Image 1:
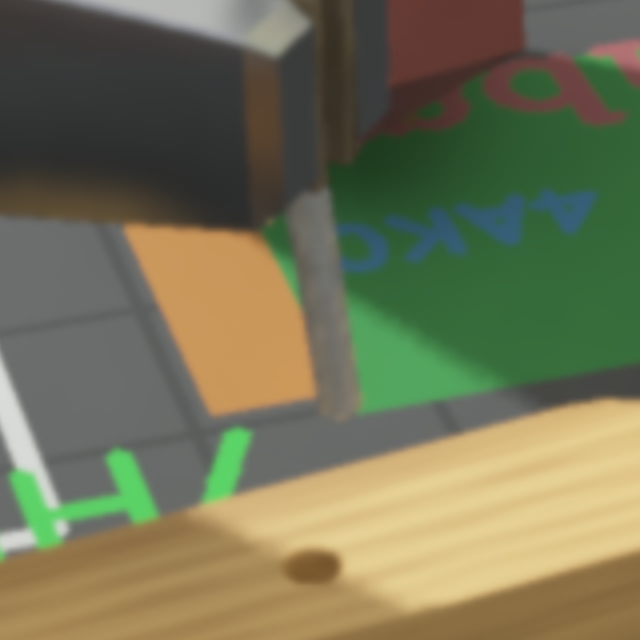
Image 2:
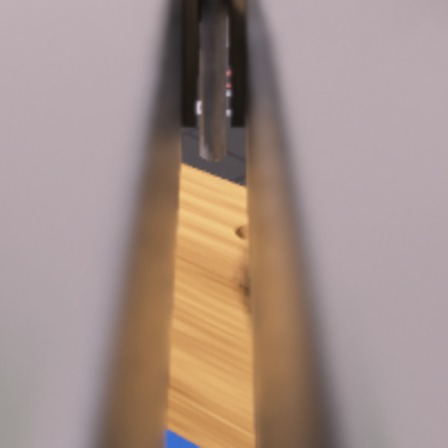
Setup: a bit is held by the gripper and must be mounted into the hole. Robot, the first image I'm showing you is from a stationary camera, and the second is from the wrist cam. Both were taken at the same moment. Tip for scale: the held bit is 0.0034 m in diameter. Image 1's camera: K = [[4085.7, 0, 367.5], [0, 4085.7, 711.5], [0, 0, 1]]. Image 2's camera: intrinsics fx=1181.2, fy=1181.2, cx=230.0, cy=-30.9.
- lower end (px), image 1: [340, 409]
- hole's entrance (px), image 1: [313, 565]
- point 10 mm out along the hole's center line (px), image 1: [308, 456]
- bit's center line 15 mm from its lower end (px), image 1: [312, 234]
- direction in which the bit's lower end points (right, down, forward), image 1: [0.13, 0.81, 0.56]
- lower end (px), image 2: [213, 155]
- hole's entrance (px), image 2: [253, 230]
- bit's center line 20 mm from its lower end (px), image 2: [214, 17]
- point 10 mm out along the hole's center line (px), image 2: [254, 162]
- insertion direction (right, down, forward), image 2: [-0.01, 0.96, 0.29]
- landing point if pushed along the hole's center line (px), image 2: [212, 230]
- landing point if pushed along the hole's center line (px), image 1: [345, 527]

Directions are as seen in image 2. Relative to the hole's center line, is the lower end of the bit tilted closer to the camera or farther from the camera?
farther

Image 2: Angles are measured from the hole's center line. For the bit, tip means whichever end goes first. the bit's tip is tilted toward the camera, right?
no

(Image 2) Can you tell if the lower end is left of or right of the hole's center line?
left

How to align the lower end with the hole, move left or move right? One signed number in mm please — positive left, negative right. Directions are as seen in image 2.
-5.4

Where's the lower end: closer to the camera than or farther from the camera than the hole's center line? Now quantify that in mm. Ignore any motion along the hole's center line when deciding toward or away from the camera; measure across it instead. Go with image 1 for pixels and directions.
farther, 4.8 mm
